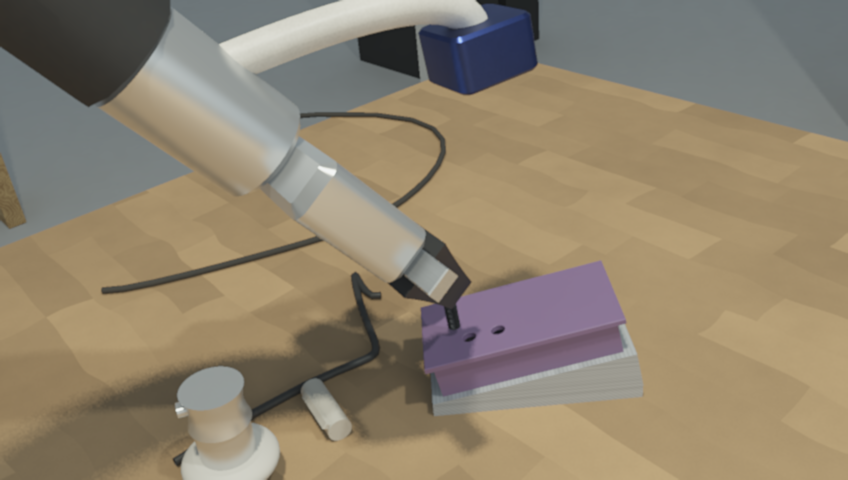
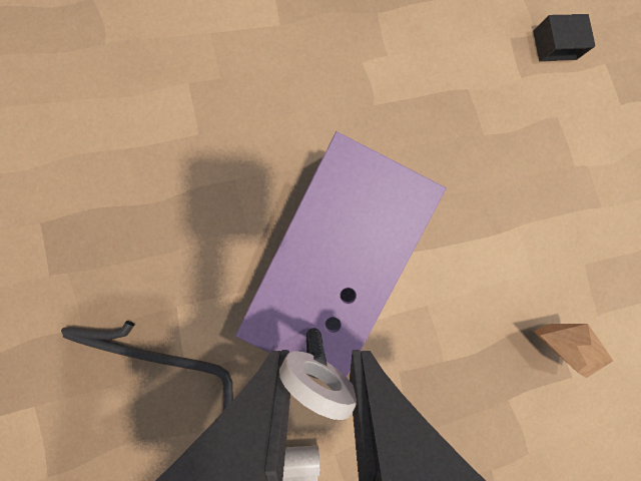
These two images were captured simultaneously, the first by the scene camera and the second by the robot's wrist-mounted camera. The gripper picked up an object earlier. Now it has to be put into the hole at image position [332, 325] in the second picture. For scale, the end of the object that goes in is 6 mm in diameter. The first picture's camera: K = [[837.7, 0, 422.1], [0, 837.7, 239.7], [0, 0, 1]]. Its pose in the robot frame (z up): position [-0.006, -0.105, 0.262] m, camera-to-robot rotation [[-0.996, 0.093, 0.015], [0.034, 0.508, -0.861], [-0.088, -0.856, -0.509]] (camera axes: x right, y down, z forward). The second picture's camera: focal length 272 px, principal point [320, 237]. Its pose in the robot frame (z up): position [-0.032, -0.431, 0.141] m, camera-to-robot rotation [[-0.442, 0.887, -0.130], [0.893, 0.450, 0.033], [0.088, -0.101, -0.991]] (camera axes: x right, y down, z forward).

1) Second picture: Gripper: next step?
Swing the object's rear end 3.9° left and 4.5° to the far side, pivoting on its tip. Move the object 8 mm right and 2 mm to the near side. Then slide it straight in.
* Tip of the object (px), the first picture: [454, 326]
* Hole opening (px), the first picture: [469, 336]
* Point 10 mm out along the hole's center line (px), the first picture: [463, 319]
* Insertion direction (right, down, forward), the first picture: [0.28, 0.82, 0.50]
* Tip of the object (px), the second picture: [313, 335]
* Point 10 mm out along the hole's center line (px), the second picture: [334, 336]
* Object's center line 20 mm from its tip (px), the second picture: [316, 357]
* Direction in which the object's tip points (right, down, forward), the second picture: [-0.07, 0.01, 1.00]
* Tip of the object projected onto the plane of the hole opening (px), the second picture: [313, 331]
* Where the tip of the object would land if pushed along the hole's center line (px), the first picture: [456, 332]
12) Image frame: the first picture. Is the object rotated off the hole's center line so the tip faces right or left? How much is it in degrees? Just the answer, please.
5.6° left
